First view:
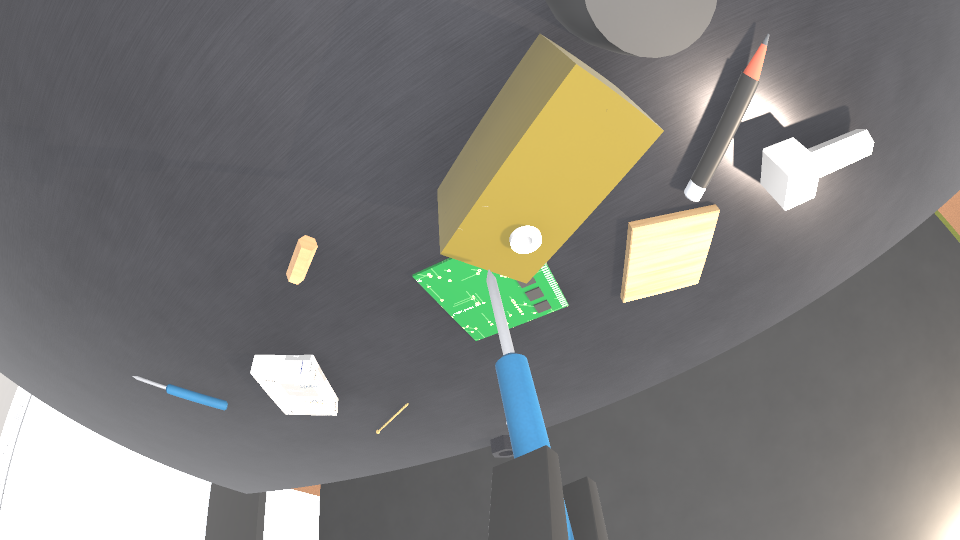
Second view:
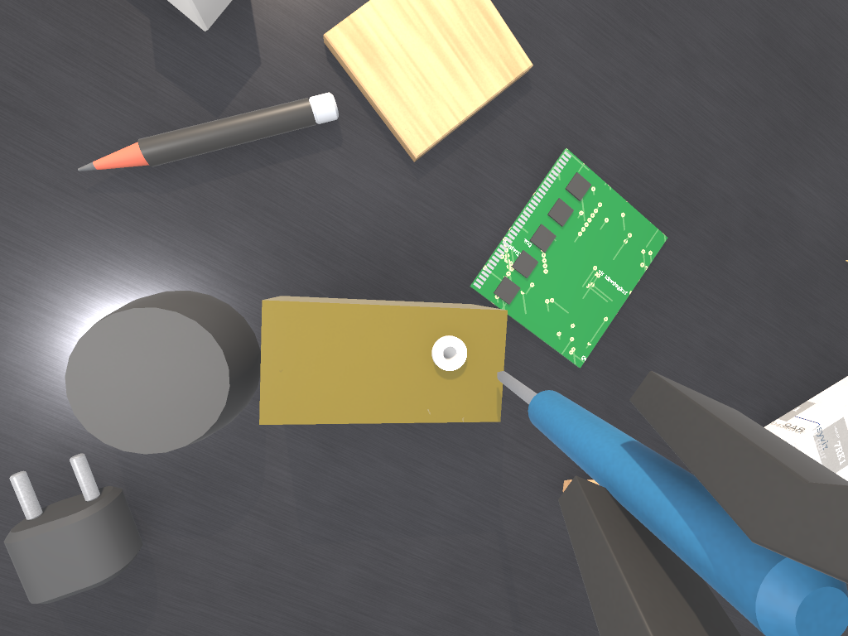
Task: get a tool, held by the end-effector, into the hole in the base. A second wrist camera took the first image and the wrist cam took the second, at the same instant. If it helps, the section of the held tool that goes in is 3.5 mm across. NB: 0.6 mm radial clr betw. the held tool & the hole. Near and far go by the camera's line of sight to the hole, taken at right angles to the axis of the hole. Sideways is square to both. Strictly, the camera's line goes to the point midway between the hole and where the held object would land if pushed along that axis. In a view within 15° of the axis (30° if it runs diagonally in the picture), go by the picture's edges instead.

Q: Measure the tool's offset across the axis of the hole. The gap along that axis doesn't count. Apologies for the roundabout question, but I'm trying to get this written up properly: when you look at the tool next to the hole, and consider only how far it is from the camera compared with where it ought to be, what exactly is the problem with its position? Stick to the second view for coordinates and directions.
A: It's too far from the camera

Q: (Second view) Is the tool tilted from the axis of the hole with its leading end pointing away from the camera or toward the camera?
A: away

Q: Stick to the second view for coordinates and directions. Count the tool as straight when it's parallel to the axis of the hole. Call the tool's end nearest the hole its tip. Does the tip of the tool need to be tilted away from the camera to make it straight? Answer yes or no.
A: no

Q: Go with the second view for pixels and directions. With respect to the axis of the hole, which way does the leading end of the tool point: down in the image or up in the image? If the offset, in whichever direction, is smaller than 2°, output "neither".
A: up
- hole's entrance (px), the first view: (526, 242)
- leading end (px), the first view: (488, 270)
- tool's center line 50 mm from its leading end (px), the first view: (516, 387)
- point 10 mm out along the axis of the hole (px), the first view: (532, 261)
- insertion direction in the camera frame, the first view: [-0.11, -0.72, 0.69]
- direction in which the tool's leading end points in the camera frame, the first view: [-0.14, -0.66, 0.73]
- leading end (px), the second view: (498, 372)
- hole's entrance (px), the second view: (450, 353)
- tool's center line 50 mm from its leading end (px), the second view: (563, 421)
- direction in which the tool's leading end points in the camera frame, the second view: [-0.11, -0.08, 0.99]
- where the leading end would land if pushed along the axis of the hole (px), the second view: (496, 371)
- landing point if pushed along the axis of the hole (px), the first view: (488, 266)

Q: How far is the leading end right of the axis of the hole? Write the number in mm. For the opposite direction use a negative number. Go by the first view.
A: -15.5

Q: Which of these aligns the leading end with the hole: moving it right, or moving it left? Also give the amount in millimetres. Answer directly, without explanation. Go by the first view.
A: right, 15.5 mm
